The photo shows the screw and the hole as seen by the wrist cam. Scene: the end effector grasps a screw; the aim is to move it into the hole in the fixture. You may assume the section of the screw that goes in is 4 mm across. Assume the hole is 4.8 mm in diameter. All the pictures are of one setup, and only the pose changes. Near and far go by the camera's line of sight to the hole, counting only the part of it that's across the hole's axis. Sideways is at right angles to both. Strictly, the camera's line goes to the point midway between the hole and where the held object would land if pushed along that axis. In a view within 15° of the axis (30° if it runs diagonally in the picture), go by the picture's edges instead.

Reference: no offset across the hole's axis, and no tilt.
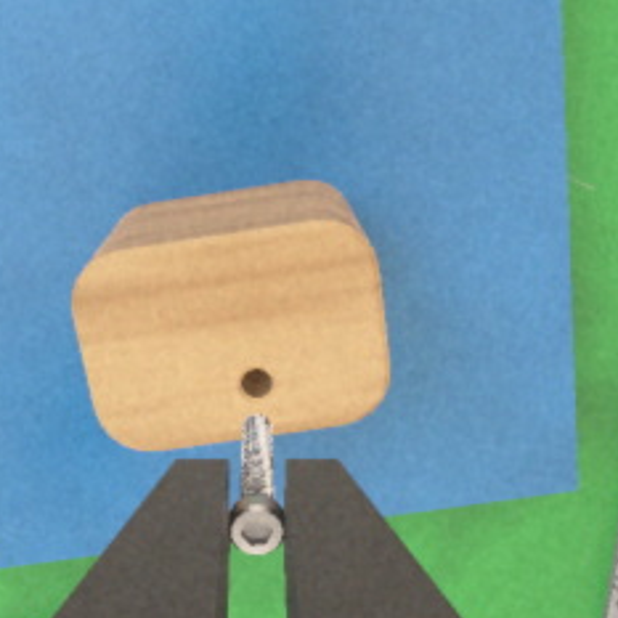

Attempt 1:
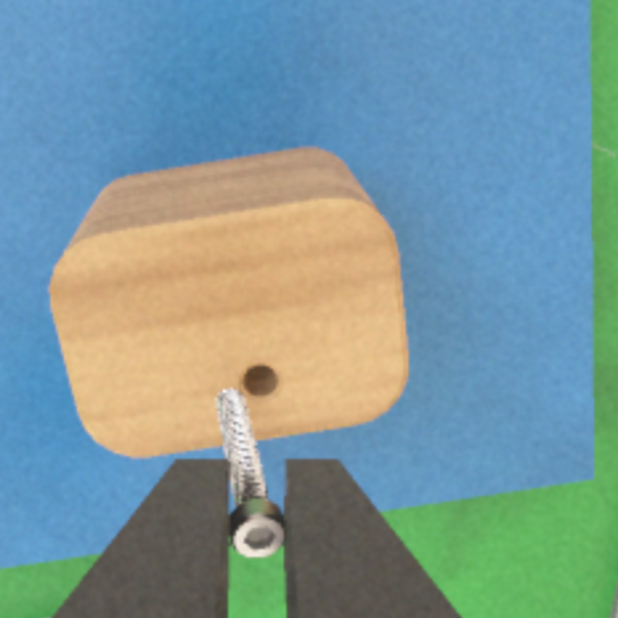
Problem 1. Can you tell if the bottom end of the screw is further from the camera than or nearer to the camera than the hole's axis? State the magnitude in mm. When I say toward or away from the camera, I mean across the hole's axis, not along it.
further, 1.3 mm
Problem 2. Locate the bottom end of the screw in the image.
[230, 400]
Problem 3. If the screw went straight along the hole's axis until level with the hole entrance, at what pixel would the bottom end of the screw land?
[230, 393]
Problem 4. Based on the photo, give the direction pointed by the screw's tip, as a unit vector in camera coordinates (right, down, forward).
[-0.14, -0.50, 0.86]

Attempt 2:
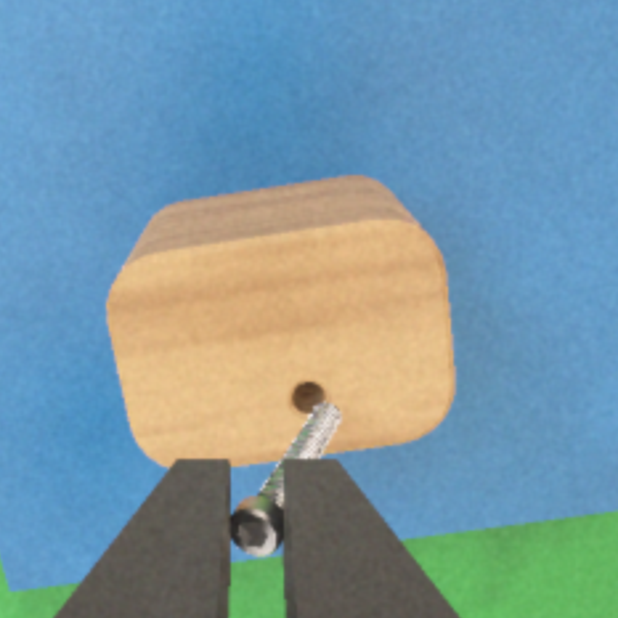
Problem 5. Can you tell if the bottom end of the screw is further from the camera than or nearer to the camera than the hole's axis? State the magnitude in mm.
further, 0.5 mm
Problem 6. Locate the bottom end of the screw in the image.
[328, 414]
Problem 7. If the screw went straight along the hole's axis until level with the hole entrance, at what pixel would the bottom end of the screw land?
[325, 400]
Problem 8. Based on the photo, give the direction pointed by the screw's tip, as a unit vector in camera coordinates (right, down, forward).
[0.35, -0.42, 0.84]

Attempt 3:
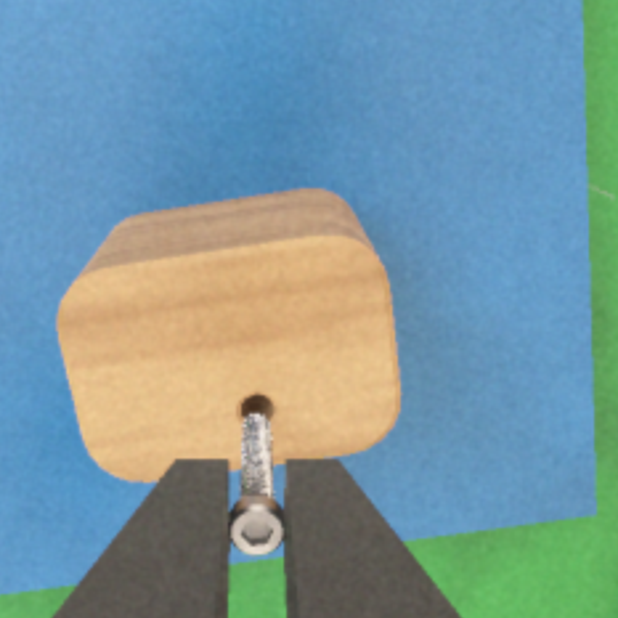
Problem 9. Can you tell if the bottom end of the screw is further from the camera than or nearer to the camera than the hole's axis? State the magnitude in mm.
further, 0.1 mm
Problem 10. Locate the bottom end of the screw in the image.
[256, 426]
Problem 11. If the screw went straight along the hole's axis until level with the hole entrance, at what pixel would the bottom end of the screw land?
[256, 412]
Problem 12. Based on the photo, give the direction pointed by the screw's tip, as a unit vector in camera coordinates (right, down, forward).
[0.00, -0.35, 0.94]

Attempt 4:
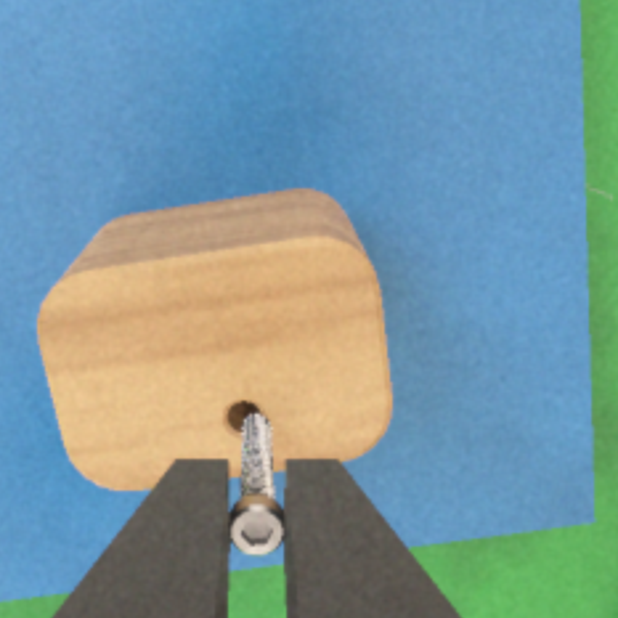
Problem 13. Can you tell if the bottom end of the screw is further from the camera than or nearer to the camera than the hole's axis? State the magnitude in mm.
further, 0.6 mm
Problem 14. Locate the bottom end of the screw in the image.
[257, 426]
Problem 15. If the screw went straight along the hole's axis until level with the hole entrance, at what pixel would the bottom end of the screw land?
[257, 423]
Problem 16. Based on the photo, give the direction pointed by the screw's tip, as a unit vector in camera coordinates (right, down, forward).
[0.00, -0.35, 0.94]

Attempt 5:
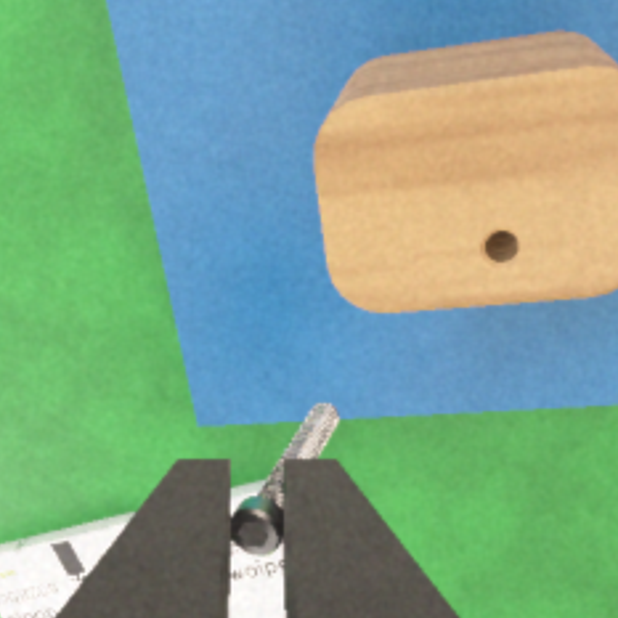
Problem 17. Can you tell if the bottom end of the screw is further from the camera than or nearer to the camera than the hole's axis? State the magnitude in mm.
further, 16.7 mm
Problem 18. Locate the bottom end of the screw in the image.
[325, 414]
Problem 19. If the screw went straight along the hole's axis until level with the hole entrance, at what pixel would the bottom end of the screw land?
[342, 343]
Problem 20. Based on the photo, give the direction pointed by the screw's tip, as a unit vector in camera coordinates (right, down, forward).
[0.34, -0.42, 0.84]

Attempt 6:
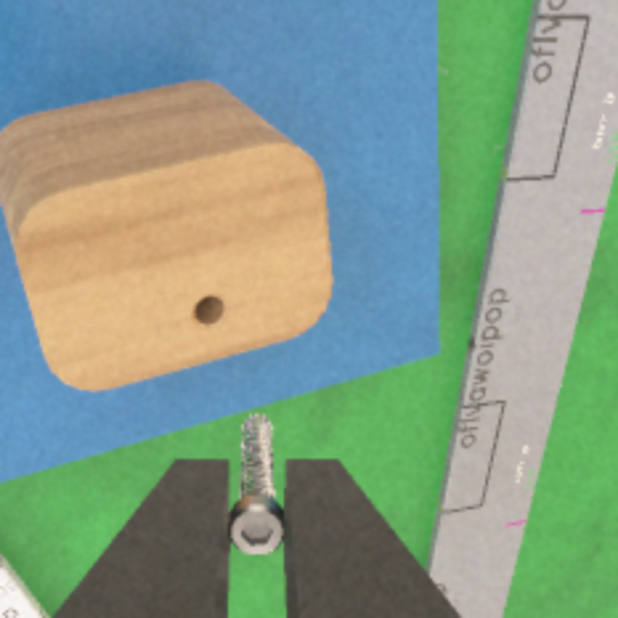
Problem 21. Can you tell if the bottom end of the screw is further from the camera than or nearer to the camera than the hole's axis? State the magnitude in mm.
further, 6.0 mm
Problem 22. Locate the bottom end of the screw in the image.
[257, 426]
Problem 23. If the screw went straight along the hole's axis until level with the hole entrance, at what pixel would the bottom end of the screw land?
[211, 351]
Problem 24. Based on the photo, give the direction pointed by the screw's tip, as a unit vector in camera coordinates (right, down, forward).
[0.00, -0.35, 0.94]

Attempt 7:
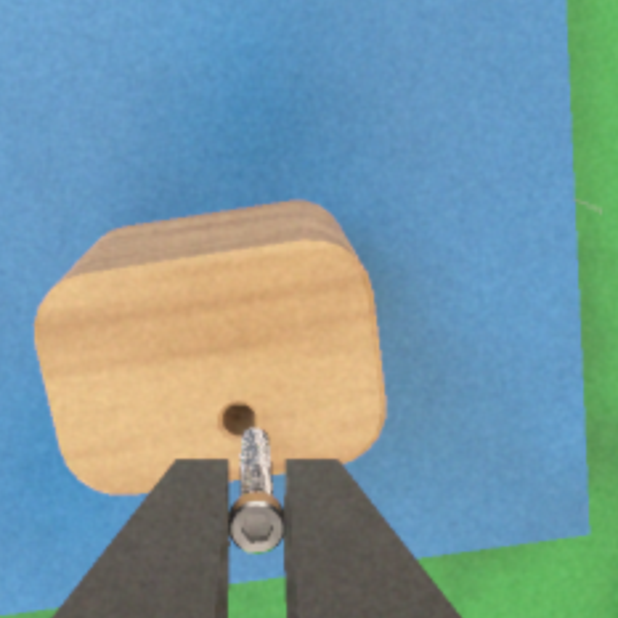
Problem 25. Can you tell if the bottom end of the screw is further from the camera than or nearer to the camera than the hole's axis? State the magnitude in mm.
further, 2.0 mm
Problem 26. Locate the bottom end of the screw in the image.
[255, 440]
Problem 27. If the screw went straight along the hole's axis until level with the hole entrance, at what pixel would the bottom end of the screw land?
[255, 435]
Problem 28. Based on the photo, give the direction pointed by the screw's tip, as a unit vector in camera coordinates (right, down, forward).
[-0.01, -0.26, 0.97]
